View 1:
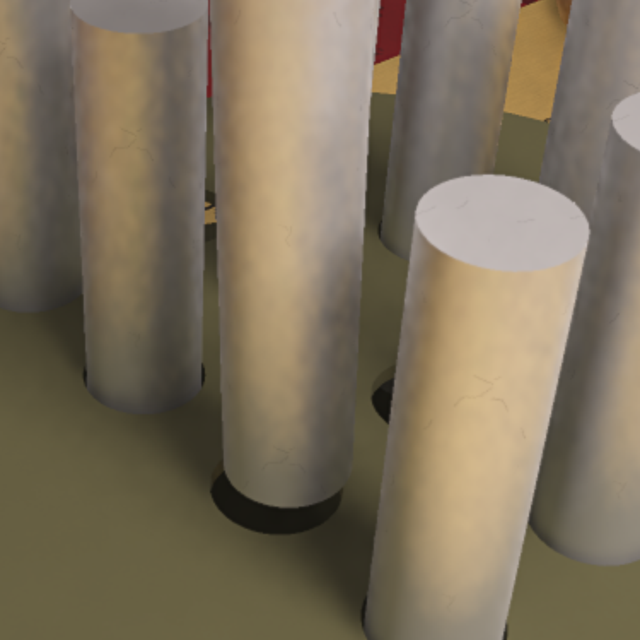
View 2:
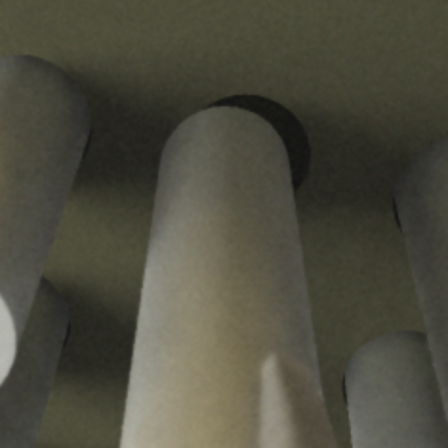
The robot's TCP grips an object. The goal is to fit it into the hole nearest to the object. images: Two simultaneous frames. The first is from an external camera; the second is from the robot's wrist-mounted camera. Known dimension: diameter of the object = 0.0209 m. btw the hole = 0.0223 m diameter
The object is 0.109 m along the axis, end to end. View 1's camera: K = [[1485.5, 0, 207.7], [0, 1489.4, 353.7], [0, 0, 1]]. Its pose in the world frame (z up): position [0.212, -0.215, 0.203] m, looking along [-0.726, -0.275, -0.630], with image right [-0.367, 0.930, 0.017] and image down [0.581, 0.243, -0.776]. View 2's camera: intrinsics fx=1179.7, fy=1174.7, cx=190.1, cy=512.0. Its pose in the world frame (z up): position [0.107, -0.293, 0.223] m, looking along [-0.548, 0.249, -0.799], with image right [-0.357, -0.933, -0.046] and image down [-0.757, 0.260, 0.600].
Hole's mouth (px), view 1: [276, 486]
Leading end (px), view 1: [288, 460]
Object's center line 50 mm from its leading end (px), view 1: [290, 203]
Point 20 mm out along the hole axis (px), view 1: [281, 395]
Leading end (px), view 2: [224, 172]
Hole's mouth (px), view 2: [244, 161]
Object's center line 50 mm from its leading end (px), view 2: [224, 301]
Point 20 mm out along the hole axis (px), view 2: [243, 207]
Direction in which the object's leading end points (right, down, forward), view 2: [0.02, -0.57, 0.82]
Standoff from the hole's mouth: 9.0 mm
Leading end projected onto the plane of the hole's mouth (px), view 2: [225, 152]
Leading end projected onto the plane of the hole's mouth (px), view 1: [285, 500]
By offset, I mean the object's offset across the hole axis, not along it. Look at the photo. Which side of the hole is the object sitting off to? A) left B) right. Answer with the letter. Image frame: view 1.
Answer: B
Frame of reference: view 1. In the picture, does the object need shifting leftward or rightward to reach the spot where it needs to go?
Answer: It needs shifting leftward.
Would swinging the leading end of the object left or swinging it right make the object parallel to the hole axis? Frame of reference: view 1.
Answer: Left
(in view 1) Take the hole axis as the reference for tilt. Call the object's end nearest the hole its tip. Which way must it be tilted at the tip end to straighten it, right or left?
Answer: left
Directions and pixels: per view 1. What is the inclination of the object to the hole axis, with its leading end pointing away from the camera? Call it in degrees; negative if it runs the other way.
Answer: +1
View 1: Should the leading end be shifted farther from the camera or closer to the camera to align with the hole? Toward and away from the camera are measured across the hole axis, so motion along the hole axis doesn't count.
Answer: Farther
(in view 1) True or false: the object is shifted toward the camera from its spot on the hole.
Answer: True
